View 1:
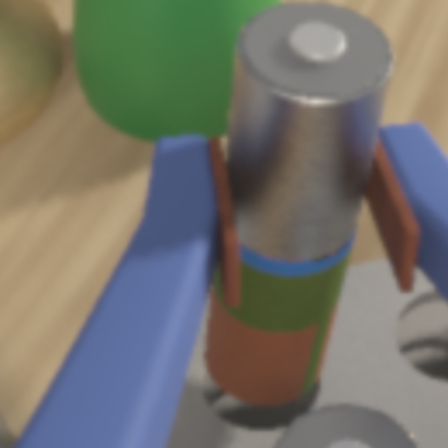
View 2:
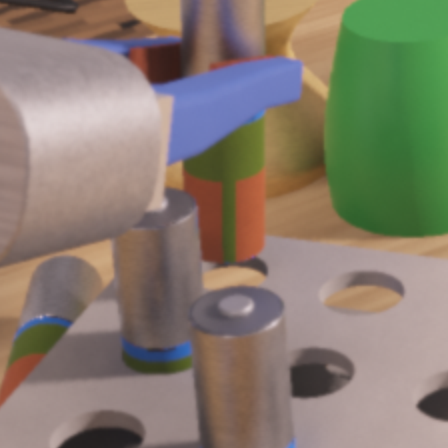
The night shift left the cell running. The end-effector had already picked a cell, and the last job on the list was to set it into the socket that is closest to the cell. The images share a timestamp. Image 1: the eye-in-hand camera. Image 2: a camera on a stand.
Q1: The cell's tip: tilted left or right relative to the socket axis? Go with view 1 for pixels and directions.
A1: left
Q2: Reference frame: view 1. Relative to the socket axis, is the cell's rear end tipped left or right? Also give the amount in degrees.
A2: right, 2.1 degrees
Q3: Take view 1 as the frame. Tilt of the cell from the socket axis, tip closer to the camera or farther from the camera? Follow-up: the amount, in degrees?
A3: closer, 3.7 degrees
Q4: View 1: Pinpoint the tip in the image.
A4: [263, 358]
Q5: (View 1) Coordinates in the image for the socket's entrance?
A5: [260, 380]
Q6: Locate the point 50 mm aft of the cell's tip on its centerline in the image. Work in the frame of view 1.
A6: [301, 137]
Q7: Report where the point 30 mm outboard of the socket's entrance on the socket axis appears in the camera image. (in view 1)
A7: [271, 279]
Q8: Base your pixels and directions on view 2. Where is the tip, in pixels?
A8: [224, 245]
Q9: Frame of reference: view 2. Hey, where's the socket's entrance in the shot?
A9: [226, 273]
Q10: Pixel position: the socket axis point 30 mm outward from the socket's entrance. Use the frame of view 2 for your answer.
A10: [216, 155]
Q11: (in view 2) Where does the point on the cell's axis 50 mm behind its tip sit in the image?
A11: [223, 39]
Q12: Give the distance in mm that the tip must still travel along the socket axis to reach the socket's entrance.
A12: 7.4 mm
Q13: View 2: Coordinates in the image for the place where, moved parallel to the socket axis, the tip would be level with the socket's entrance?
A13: [226, 273]
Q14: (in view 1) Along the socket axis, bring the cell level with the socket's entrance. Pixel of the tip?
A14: [261, 380]
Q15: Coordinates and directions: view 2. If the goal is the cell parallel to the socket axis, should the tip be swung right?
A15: yes
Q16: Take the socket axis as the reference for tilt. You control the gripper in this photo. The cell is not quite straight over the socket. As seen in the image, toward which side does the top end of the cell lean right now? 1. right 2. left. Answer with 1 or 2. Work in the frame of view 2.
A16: 1
